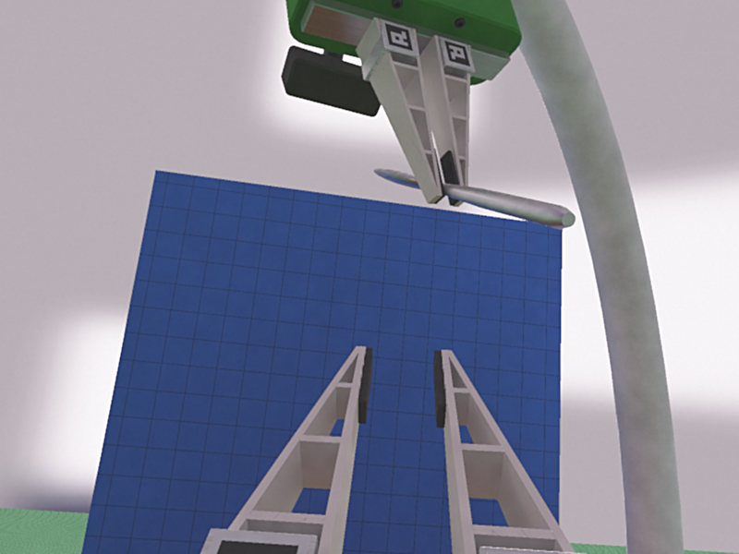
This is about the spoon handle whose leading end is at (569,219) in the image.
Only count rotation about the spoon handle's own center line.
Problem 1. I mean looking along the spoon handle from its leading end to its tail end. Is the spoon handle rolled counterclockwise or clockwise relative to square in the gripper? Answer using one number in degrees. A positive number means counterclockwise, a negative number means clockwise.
-9.0
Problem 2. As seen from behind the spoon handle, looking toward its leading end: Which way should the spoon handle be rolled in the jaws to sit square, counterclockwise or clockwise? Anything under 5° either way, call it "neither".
clockwise
